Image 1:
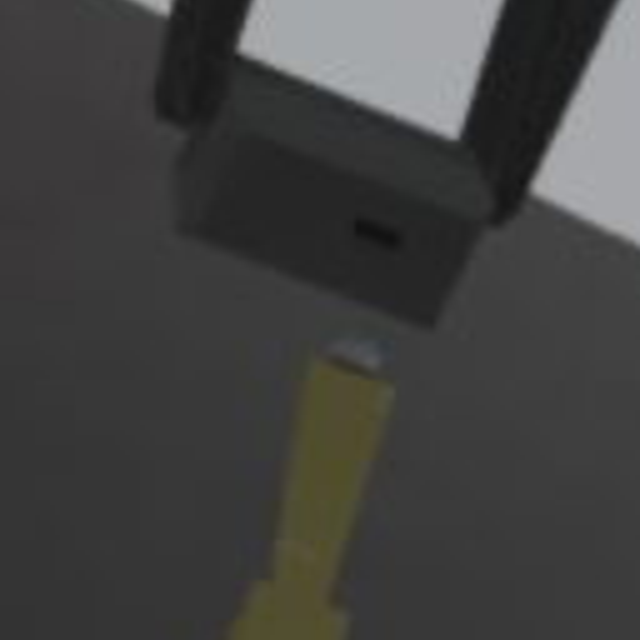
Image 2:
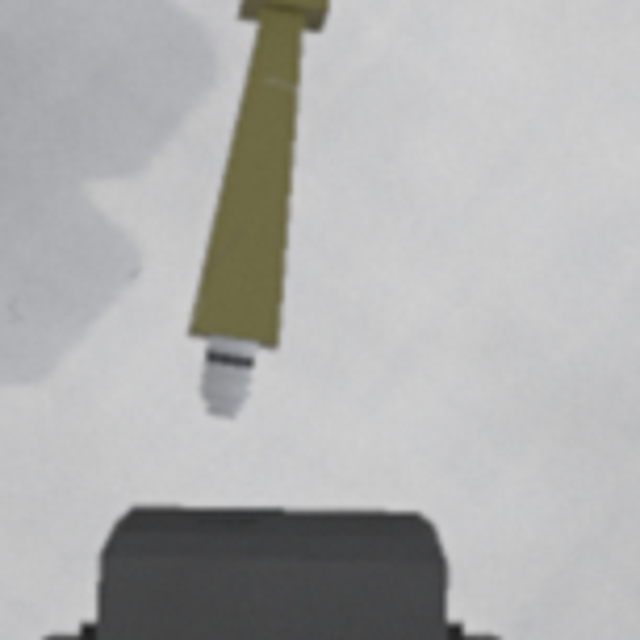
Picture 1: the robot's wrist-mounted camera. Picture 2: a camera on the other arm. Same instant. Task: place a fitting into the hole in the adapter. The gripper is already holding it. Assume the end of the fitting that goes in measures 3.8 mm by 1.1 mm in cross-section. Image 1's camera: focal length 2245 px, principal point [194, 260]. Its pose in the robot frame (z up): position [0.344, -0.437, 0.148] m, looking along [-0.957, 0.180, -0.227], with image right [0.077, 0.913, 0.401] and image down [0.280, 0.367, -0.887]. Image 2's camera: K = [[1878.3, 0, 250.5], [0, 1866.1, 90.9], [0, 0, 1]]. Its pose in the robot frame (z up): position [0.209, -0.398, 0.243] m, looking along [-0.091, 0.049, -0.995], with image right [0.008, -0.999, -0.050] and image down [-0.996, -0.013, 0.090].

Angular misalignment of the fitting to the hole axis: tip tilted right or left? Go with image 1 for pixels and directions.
right
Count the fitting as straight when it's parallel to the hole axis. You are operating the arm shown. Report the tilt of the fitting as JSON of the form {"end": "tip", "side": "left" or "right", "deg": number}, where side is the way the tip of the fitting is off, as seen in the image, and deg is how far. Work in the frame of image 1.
{"end": "tip", "side": "right", "deg": 16}
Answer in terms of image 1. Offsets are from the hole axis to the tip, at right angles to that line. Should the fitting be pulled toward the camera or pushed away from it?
pulled
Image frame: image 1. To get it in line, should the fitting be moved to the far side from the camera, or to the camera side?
To the camera side, 6 mm.
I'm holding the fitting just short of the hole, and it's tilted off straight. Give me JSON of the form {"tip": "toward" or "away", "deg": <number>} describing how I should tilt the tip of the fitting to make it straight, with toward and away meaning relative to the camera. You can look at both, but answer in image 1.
{"tip": "away", "deg": 9}
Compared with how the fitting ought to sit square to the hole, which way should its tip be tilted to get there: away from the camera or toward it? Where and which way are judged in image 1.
Away from the camera
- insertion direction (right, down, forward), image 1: [-0.03, -0.38, 0.92]
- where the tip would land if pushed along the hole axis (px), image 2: [219, 502]
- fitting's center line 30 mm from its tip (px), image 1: [297, 595]
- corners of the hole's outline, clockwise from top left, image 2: [197, 518], [257, 519], [256, 524], [195, 523]
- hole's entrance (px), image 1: [376, 234]
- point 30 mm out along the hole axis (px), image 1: [420, 393]
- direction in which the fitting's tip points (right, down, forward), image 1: [0.20, -0.57, 0.80]
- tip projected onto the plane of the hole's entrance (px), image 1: [351, 308]
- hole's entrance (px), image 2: [226, 521]
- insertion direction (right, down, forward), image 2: [-0.01, 1.00, -0.03]
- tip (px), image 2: [220, 416]
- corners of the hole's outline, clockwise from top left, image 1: [357, 216], [404, 234], [396, 252], [349, 233]
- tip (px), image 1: [358, 340]
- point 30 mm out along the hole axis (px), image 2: [232, 102]
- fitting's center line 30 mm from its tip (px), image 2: [277, 47]
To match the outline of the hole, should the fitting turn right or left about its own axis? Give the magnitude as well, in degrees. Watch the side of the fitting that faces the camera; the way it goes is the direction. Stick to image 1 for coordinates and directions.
Can't tell exactly from this view: probably between 7 degrees left and 21 degrees right. I'd look again from closer, or from another side.
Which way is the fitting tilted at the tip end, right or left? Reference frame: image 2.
Left
